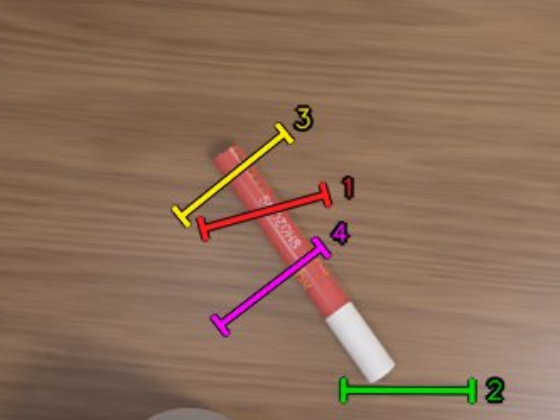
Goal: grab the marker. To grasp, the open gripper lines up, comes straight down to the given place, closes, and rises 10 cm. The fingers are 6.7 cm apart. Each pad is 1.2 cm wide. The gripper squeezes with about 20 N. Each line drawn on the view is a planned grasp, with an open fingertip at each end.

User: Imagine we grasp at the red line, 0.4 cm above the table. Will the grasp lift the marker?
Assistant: Yes.
